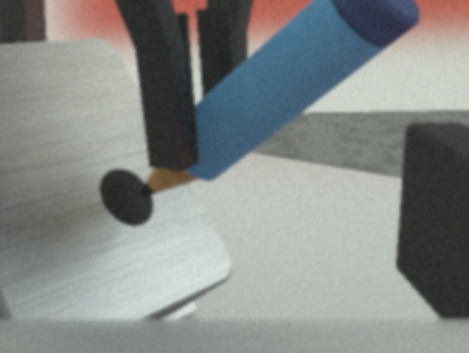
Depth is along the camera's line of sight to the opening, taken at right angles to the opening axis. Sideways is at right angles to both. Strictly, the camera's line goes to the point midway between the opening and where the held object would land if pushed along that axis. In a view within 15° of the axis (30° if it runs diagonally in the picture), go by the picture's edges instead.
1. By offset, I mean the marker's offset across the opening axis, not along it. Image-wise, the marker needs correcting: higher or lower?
Higher

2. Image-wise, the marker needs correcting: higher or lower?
Higher

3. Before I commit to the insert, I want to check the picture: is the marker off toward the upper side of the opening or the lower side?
It's off toward the lower side in the picture.

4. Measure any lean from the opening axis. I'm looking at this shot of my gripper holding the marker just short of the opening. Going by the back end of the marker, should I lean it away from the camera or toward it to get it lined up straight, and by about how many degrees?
Toward the camera, 3.4°
